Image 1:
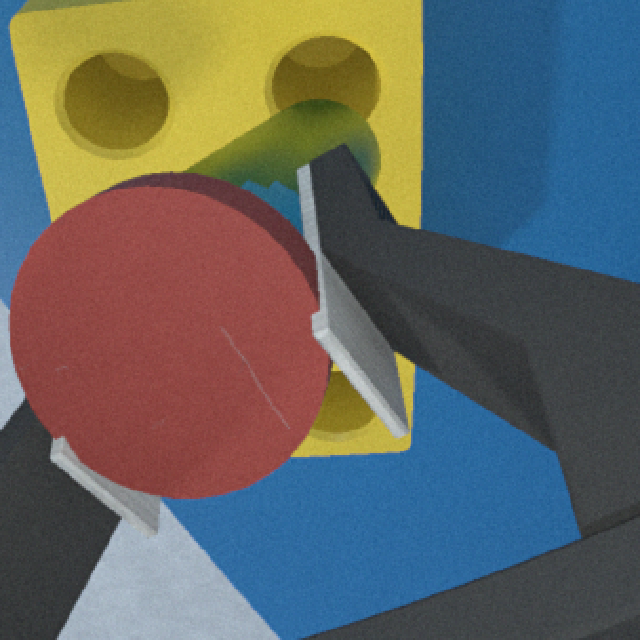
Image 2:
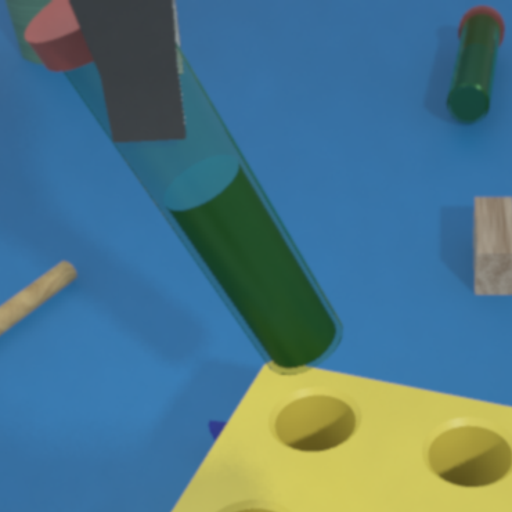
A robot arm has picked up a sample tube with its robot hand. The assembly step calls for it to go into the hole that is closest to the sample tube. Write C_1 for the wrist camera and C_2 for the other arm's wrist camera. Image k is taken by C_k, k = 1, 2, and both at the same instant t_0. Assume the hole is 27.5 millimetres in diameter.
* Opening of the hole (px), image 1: (327, 90)
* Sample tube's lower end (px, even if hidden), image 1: (320, 159)
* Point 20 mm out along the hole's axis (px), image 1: (331, 124)
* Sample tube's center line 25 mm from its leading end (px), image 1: (302, 179)
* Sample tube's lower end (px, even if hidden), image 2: (305, 345)
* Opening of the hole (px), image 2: (315, 418)
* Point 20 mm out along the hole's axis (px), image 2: (309, 373)
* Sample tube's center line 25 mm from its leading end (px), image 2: (267, 286)
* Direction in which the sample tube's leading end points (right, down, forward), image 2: [0.37, 0.63, 0.68]
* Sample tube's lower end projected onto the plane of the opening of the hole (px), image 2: (314, 425)
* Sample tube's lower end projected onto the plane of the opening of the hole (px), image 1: (314, 95)

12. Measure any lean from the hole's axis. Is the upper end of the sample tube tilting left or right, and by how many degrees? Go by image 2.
Left, 21 degrees

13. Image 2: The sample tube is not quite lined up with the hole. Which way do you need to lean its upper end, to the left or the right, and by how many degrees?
To the right, 21°

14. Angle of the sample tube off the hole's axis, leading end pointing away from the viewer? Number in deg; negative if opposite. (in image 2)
0

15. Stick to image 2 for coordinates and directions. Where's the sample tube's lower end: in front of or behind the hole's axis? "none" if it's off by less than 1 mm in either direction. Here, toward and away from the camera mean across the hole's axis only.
In front

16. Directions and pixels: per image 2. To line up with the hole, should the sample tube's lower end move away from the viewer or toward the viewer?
Away

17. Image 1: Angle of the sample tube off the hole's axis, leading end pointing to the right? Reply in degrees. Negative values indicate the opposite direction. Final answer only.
8

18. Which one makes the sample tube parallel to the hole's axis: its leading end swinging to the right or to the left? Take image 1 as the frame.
Left

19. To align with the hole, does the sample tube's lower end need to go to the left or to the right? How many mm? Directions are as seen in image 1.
3.3 mm right

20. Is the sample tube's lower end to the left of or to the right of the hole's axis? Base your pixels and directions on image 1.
Left
